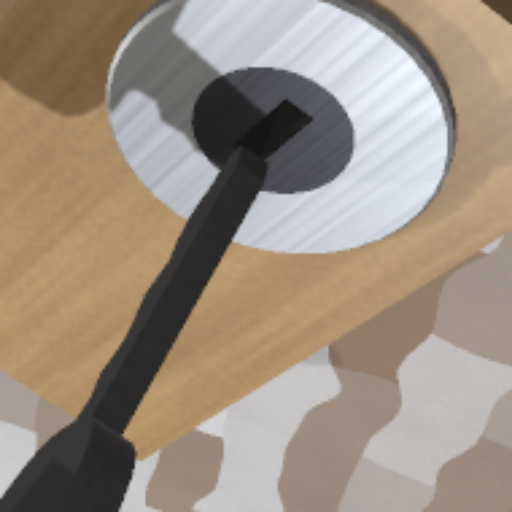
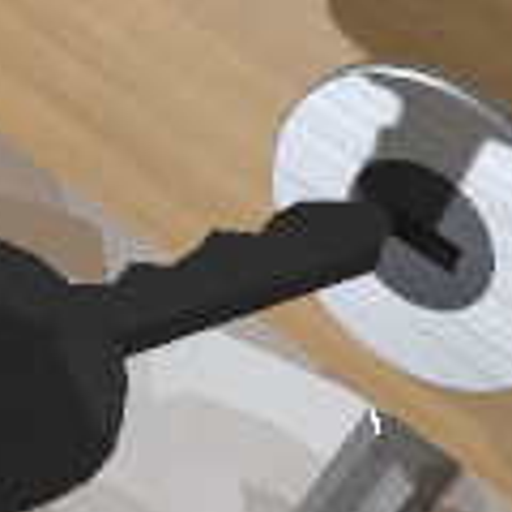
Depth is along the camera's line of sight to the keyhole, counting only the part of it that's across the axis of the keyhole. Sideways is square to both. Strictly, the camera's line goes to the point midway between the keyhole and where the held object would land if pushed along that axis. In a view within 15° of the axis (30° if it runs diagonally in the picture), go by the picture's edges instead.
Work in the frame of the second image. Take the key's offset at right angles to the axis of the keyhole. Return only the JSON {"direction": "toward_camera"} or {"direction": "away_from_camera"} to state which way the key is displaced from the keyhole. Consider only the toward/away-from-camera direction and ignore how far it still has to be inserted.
{"direction": "away_from_camera"}

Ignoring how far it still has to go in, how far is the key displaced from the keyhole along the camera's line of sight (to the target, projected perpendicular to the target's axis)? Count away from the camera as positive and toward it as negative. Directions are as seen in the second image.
+1.4 mm

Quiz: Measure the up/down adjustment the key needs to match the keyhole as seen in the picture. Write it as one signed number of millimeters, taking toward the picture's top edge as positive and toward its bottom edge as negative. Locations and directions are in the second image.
-2.7 mm

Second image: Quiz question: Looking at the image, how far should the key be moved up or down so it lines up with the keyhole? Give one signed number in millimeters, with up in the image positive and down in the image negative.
-2.7 mm

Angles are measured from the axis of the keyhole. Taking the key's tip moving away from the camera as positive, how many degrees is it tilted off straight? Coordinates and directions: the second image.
-4°

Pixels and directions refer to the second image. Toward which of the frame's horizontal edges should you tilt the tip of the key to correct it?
Toward the top edge

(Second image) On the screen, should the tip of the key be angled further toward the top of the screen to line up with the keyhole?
Yes

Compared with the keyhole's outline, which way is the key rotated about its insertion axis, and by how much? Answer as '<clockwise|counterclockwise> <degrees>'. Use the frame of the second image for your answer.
counterclockwise 6
